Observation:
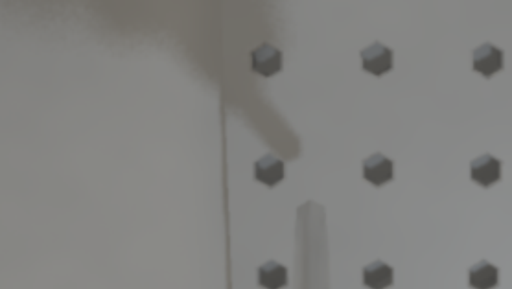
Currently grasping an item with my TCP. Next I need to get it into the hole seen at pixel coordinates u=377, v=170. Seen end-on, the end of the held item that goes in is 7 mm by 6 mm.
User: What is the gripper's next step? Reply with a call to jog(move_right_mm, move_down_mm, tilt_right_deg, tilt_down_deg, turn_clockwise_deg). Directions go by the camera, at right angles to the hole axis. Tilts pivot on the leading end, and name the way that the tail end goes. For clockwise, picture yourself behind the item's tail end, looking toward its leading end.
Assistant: jog(14.1, -4.8, -3, -7, 1)
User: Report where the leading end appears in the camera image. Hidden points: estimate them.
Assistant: (311, 214)
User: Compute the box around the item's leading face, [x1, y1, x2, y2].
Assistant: [298, 201, 323, 226]
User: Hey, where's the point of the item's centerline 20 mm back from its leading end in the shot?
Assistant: (311, 249)
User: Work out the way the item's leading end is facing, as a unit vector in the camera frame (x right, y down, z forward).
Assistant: [0.02, -0.44, 0.90]
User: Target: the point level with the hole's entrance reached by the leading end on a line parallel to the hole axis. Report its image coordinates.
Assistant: (317, 189)
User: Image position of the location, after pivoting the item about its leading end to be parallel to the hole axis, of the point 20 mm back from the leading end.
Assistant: (305, 237)
